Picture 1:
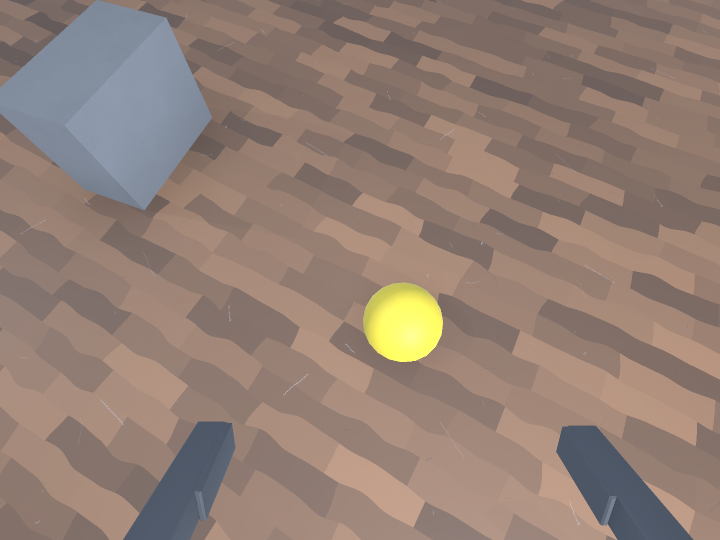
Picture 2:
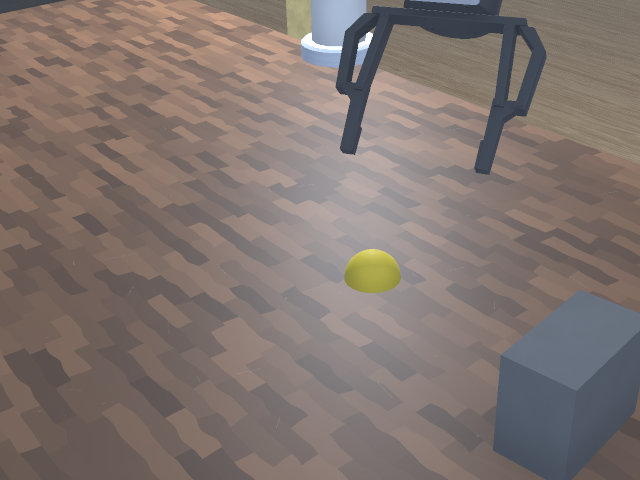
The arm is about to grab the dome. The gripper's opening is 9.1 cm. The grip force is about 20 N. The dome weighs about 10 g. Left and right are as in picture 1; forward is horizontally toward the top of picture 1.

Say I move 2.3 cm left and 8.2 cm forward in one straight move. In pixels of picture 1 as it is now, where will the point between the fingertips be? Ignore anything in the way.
[326, 195]

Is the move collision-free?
Yes

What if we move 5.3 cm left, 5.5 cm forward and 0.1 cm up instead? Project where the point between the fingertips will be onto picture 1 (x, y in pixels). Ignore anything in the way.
[233, 258]
